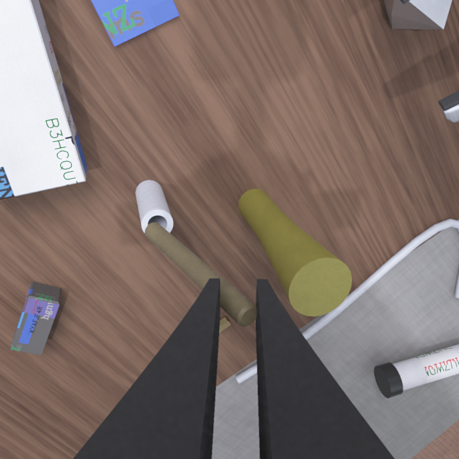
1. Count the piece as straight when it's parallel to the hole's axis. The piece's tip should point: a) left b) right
b
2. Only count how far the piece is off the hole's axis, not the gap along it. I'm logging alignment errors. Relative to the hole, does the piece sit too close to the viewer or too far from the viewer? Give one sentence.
It sits too close to the viewer.
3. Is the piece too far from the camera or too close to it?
Too close to the camera, by 0.8 mm.
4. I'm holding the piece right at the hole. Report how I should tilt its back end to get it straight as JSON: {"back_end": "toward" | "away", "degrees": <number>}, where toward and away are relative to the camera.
{"back_end": "toward", "degrees": 3.1}
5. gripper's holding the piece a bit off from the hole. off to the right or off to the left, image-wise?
to the left
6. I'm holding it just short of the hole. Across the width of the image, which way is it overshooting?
To the left.
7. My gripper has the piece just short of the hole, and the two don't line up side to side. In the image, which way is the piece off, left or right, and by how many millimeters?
Left, 2.7 mm
